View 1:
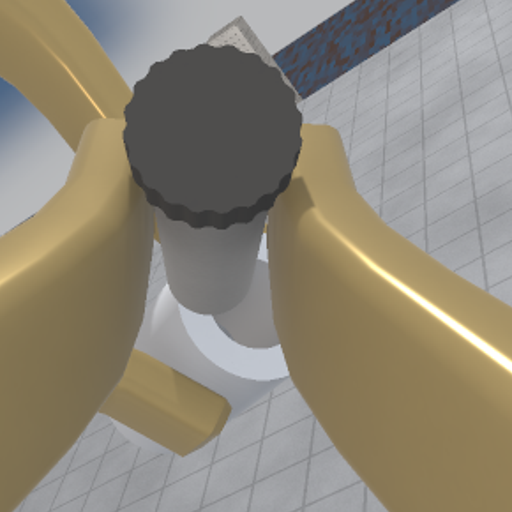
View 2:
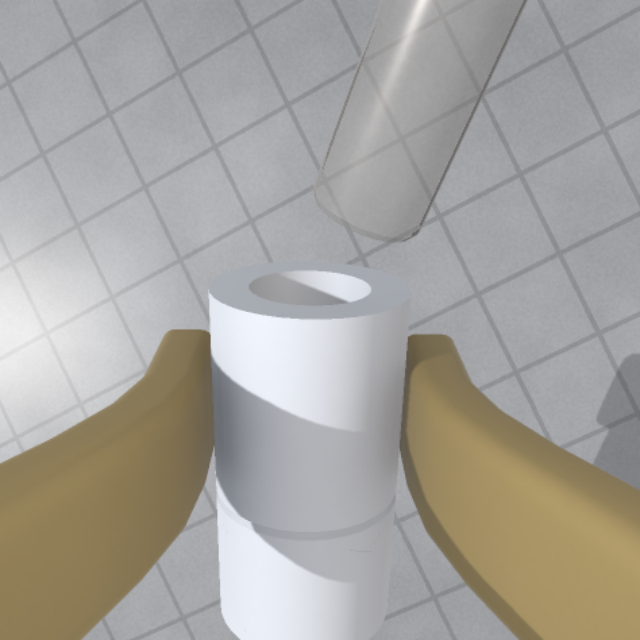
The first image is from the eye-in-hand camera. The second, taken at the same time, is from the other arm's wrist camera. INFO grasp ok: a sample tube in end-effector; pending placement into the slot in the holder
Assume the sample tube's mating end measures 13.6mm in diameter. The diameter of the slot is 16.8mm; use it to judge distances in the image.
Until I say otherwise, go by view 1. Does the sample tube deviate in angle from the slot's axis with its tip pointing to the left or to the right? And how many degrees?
18° right

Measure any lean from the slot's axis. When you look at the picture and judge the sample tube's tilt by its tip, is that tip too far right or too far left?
The tip is too far right.

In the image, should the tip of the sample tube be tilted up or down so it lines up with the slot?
down

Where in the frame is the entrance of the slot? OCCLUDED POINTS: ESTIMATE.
(254, 302)

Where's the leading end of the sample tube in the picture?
(209, 273)

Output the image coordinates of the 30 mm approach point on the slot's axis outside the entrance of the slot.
(327, 230)

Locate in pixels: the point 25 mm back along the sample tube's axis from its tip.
(210, 235)

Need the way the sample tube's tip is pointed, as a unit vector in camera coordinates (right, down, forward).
[-0.04, 0.26, 0.96]

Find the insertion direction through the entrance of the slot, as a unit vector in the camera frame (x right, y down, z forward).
[-0.36, 0.43, 0.83]

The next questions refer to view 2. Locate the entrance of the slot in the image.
(310, 286)

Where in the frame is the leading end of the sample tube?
(364, 214)

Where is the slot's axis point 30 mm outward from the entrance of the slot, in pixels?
(314, 46)

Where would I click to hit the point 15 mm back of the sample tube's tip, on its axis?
(415, 90)

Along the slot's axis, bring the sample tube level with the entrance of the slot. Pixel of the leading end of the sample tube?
(359, 312)

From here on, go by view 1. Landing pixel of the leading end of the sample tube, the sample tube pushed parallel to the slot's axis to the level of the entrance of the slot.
(186, 300)
